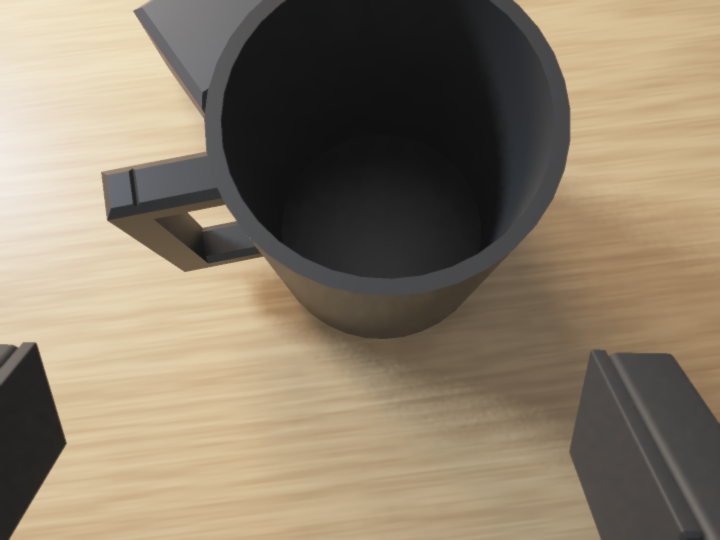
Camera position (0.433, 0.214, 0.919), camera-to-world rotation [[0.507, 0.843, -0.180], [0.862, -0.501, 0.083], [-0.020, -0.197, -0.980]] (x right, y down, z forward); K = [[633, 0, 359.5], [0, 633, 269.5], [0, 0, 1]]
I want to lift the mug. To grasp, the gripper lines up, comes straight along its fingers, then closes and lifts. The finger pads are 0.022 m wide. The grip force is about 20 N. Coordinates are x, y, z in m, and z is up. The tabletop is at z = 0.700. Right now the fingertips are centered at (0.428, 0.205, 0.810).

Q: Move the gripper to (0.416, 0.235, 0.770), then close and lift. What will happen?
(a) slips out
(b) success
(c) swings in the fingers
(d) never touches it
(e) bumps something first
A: a
